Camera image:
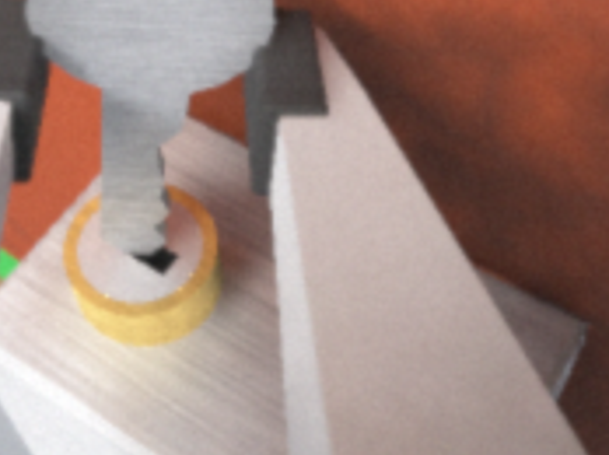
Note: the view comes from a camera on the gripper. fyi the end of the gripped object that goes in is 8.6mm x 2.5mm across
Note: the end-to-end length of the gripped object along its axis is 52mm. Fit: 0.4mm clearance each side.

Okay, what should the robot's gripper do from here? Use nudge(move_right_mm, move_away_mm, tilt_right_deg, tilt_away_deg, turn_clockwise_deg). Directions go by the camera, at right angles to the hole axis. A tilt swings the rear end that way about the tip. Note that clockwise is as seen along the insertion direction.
nudge(0.1, -0.1, -9, 0, 35)
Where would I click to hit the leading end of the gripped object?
[138, 244]
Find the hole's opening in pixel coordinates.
[139, 246]
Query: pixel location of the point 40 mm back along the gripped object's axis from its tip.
[150, 15]
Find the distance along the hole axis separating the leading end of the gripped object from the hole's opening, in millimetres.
0.4 mm
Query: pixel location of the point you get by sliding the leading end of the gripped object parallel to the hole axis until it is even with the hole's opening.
[138, 246]
